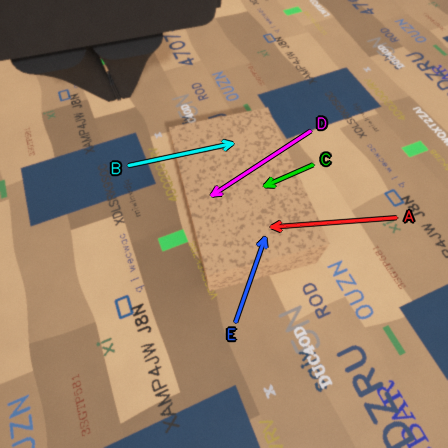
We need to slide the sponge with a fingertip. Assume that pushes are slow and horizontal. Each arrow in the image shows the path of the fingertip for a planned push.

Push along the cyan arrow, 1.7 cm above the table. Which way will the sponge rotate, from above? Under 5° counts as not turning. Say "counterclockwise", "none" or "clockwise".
clockwise
